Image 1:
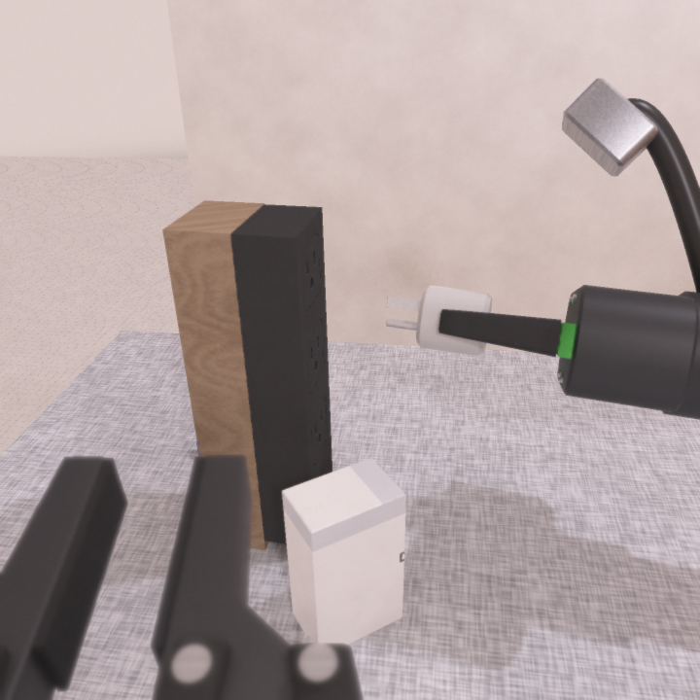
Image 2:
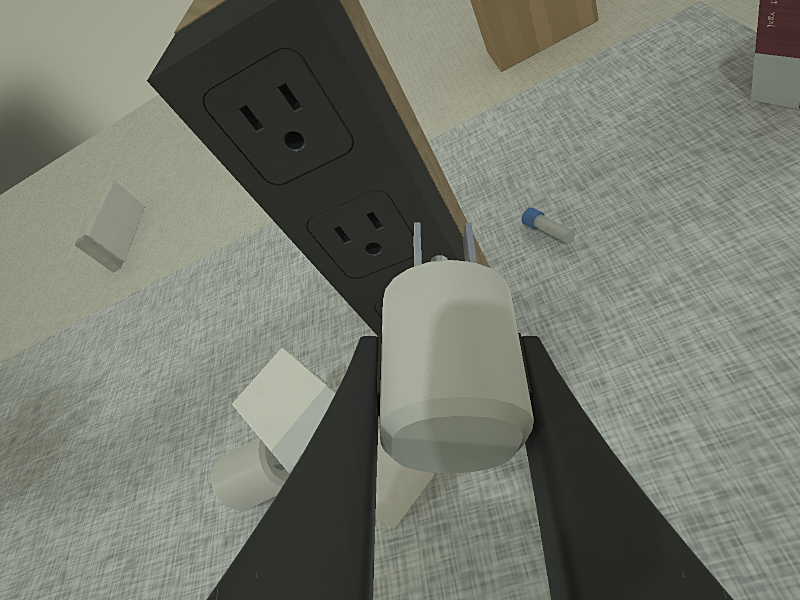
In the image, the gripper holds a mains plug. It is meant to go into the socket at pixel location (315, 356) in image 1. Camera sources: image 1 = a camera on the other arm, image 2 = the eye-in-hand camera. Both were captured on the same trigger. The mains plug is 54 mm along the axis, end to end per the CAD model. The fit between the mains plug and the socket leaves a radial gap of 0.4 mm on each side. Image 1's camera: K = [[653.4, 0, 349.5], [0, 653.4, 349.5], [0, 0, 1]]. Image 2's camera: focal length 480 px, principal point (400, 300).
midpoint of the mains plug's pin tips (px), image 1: (388, 311)
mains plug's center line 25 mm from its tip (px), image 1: (432, 317)
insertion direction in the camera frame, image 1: [-0.98, -0.09, 0.20]
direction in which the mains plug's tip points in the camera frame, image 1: [-0.95, -0.15, 0.26]
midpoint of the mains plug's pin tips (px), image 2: (440, 244)
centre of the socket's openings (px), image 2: (365, 238)
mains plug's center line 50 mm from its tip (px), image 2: (453, 426)
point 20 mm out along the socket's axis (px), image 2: (366, 280)
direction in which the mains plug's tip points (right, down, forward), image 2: [0.00, -0.79, 0.61]
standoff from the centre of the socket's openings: 33.8 mm
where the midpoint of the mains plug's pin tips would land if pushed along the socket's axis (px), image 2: (426, 170)
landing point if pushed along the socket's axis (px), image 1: (328, 306)
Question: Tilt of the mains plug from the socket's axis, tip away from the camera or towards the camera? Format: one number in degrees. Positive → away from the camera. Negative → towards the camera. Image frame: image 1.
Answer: 4
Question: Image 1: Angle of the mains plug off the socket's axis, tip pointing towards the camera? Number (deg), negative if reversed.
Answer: -4
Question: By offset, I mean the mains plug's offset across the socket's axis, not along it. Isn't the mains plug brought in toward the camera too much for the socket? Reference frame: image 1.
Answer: No
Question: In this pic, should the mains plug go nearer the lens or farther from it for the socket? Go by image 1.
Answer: Nearer
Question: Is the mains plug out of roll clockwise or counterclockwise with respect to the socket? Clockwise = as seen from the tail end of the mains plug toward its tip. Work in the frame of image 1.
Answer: clockwise
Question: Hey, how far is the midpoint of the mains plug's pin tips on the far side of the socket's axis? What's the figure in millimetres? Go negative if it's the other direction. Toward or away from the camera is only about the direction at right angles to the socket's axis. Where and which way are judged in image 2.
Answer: -25.0
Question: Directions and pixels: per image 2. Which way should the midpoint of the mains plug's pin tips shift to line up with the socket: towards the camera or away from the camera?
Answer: away
